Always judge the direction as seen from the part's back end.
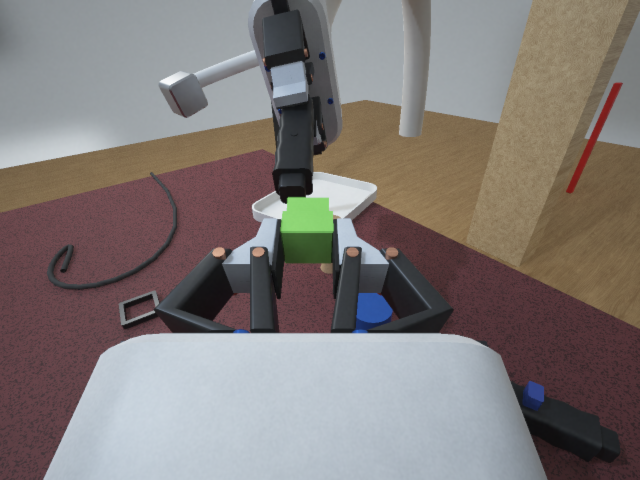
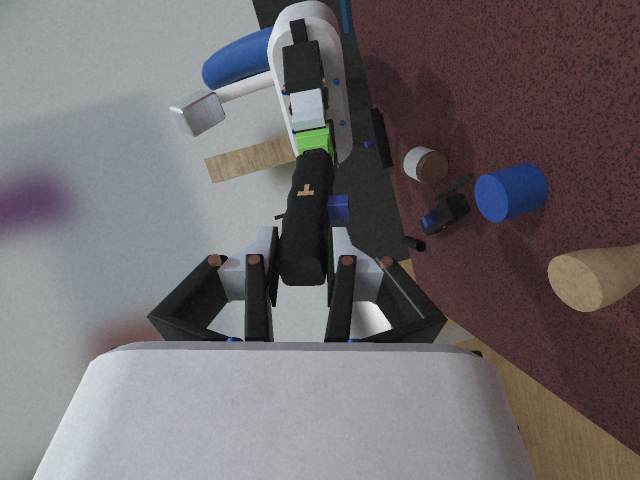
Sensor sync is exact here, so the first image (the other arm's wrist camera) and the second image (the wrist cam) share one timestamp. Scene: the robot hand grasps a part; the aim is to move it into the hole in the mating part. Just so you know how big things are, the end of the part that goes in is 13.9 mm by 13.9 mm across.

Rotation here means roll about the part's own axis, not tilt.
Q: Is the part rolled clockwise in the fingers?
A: no

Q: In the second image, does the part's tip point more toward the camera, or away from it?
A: away
